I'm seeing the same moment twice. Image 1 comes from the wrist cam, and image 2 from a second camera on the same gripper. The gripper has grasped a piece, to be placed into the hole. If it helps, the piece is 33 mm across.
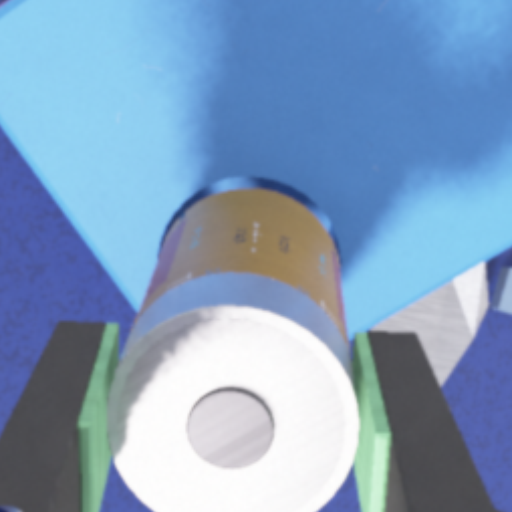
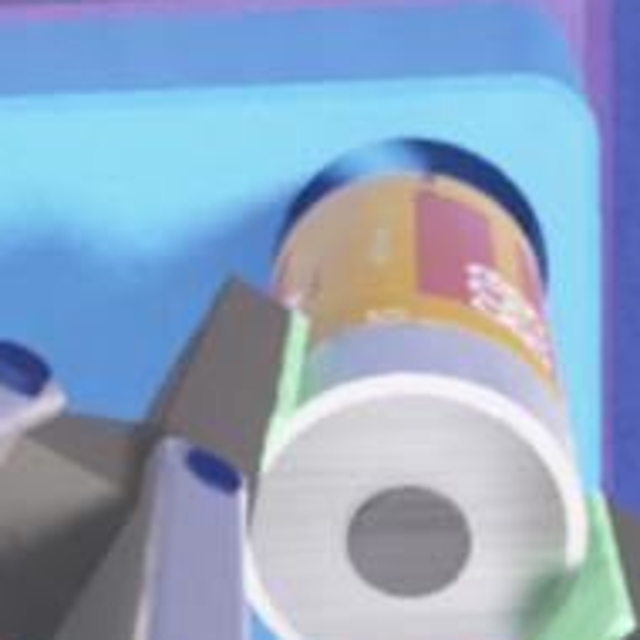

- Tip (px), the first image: (248, 275)
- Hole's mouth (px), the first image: (248, 265)
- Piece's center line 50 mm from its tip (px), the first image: (234, 390)
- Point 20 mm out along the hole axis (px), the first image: (248, 304)
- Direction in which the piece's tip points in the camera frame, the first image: [0.09, -0.28, 0.96]
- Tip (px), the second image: (405, 301)
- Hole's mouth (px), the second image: (410, 272)
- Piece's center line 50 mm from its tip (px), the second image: (408, 485)
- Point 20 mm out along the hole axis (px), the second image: (409, 326)
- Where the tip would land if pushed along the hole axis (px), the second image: (406, 279)
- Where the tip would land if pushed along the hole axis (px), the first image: (248, 260)

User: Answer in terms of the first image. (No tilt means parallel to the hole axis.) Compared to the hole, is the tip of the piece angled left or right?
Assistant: Right.

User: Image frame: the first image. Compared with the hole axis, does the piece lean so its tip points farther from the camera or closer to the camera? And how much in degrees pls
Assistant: Farther, 1°

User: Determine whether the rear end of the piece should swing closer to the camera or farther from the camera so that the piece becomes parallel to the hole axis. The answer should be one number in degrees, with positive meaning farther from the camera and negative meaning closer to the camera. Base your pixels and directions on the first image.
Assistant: +1

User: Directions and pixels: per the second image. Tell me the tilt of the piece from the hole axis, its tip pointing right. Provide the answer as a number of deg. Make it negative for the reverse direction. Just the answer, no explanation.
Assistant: -1
